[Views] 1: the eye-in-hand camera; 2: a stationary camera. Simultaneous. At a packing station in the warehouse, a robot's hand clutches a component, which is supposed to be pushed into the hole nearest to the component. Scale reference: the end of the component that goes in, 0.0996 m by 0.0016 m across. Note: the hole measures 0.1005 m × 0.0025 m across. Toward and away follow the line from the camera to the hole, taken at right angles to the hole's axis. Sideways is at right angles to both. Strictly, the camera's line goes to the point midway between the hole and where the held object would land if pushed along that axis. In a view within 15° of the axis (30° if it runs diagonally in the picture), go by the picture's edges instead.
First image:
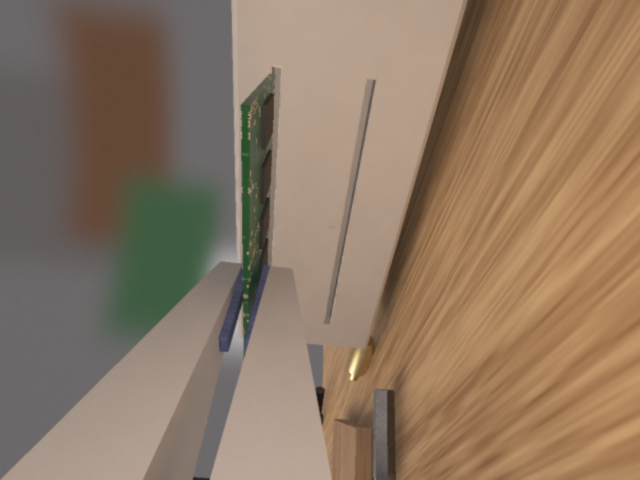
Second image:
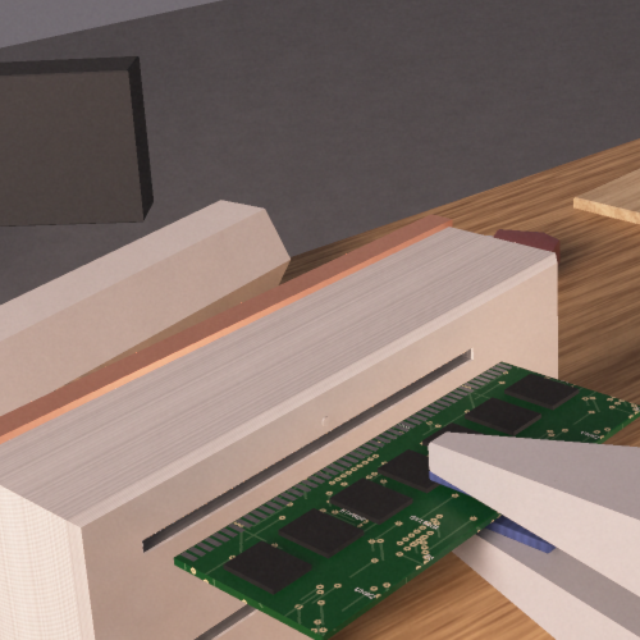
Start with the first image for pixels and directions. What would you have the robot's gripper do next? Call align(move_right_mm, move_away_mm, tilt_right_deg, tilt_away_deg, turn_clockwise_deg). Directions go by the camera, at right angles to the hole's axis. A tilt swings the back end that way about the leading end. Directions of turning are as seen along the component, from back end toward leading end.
align(0.0, -0.1, 0, 0, 0)

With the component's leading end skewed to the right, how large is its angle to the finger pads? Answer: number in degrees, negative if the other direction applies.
0
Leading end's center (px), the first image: [266, 233]
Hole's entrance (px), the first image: [270, 221]
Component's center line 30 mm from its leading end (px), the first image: [250, 293]
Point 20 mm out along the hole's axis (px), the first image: [261, 253]
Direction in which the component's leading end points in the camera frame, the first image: [0.01, -0.55, 0.83]
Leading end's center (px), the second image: [354, 451]
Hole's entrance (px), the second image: [326, 440]
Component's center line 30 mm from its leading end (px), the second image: [474, 499]
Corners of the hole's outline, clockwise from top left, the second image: [150, 537], [467, 351], [467, 361], [151, 549]
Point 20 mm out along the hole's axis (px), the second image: [401, 469]
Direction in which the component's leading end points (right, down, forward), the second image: [-0.71, -0.18, 0.68]
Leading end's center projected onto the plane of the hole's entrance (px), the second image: [325, 440]
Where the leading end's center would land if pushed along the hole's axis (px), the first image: [270, 221]

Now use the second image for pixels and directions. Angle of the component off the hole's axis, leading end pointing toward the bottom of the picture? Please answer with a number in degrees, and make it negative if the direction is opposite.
0

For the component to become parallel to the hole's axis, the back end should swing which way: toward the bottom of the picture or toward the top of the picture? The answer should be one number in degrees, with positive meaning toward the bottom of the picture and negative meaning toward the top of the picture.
0
